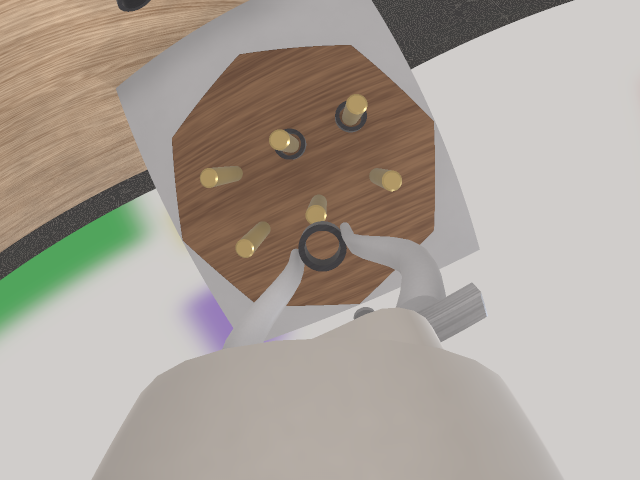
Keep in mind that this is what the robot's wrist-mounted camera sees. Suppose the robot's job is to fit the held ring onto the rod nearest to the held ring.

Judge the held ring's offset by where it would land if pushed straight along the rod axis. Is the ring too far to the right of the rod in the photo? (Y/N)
Y
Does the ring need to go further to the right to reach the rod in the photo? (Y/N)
N
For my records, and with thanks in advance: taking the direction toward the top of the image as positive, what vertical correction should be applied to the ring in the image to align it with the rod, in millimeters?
+11.0 mm
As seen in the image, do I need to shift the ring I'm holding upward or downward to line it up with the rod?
upward
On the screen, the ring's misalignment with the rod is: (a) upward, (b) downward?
(b) downward
